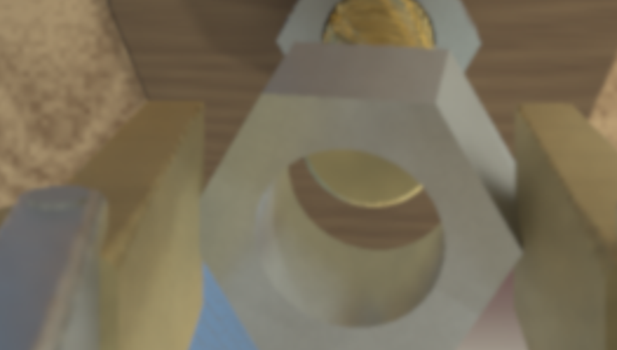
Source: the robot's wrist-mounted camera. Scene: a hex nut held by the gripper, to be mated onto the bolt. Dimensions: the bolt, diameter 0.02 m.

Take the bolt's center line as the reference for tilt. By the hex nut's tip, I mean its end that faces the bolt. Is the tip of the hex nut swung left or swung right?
It's swung right.
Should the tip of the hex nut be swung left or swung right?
It should be swung left.
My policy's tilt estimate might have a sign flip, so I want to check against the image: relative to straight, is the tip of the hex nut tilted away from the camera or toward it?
The tip is tilted toward the camera.
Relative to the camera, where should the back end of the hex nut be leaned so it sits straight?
Toward the camera
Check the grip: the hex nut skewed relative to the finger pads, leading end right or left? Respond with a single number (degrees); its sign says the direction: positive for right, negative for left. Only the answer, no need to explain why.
9.1
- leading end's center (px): (371, 170)
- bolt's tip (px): (372, 136)
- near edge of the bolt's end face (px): (376, 69)
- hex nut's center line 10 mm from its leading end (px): (359, 209)
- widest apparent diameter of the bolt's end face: 137 px
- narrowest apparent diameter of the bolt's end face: 134 px
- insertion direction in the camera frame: [0.04, -0.06, 1.00]
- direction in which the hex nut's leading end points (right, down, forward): [0.17, -0.19, 0.97]
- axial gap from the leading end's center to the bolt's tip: 13.6 mm
